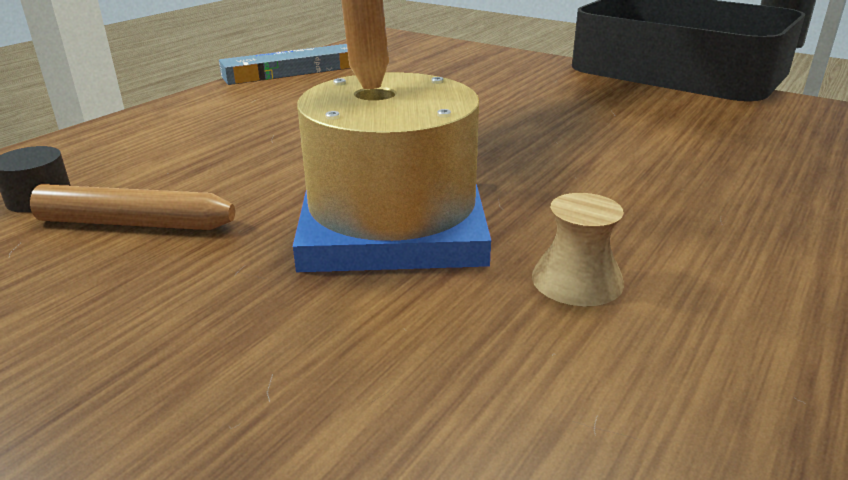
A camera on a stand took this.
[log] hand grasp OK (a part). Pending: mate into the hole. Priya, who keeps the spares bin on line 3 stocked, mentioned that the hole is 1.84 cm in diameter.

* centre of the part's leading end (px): (371, 87)
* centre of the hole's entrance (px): (375, 93)
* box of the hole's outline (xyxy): [355, 87, 395, 99]
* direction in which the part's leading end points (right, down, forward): [0.08, 0.91, 0.41]
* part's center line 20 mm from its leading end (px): (366, 42)
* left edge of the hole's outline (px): (355, 94)
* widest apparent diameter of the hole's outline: 40 px
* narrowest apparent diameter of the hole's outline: 12 px
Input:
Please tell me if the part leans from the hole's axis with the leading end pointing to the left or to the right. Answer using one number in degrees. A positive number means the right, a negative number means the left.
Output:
+4
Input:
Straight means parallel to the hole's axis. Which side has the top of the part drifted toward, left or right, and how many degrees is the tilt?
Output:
Left, 4°
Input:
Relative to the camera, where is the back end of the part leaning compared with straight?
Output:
Away from the camera
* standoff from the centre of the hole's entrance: 2.7 mm
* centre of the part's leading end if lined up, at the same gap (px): (375, 87)
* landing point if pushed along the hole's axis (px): (372, 92)
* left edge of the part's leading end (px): (362, 88)
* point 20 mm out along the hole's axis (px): (373, 49)
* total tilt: 7°
